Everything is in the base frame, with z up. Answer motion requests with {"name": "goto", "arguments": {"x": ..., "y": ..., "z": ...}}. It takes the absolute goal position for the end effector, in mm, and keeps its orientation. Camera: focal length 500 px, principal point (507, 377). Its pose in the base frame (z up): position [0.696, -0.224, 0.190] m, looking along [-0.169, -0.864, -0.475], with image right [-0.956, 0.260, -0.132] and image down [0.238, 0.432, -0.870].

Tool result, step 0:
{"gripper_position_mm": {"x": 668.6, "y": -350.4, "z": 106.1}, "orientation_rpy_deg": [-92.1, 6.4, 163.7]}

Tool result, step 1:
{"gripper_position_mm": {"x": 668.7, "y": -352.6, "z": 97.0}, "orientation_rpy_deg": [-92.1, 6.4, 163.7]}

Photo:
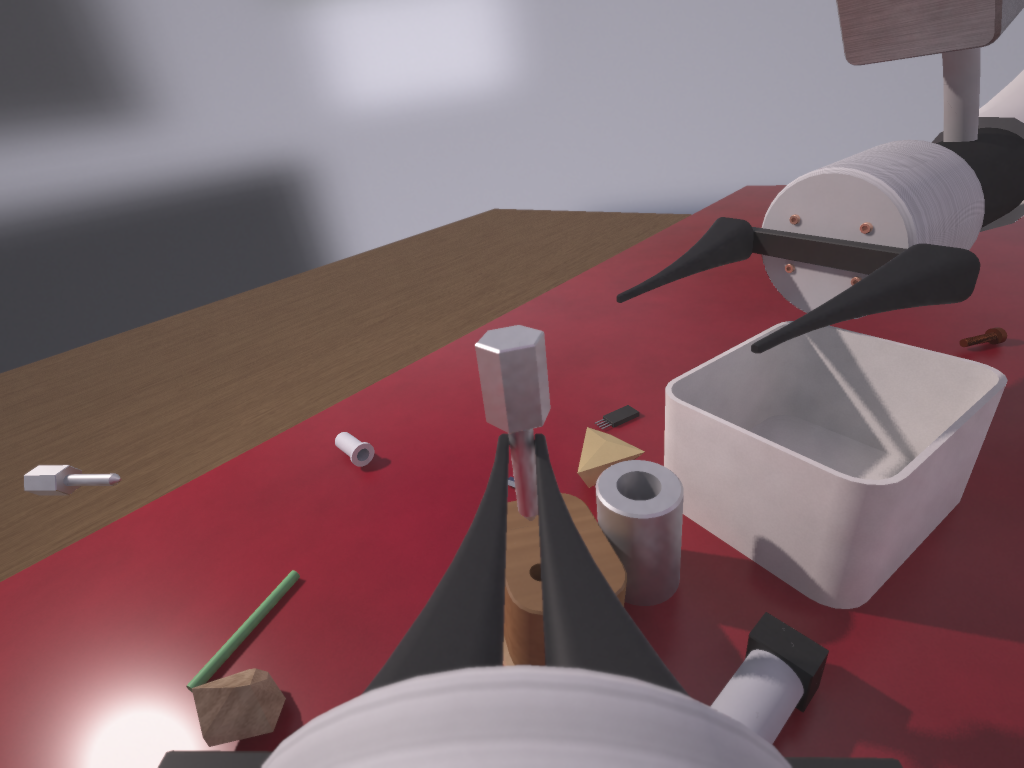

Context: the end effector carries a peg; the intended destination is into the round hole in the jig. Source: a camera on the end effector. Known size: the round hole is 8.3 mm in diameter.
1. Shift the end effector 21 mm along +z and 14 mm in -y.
{"name": "goto", "arguments": {"x": 668.7, "y": -366.6, "z": 118.0}}
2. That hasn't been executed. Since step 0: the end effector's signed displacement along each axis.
{"x": 0.1, "y": -2.2, "z": -9.1}
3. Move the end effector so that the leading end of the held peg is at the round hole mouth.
{"name": "goto", "arguments": {"x": 668.0, "y": -352.4, "z": 70.6}}
